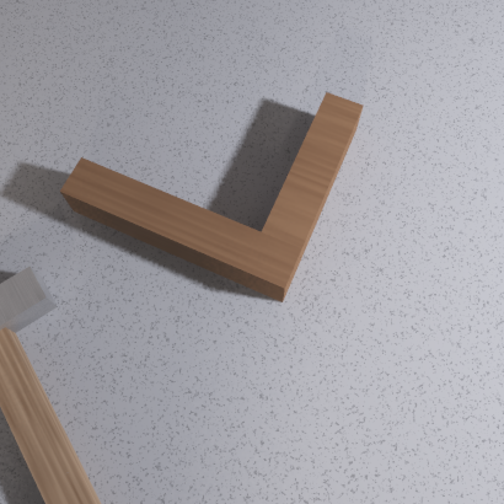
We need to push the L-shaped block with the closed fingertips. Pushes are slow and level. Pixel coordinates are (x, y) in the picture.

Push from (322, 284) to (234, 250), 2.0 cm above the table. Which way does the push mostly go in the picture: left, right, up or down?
left

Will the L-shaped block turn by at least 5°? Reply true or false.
true
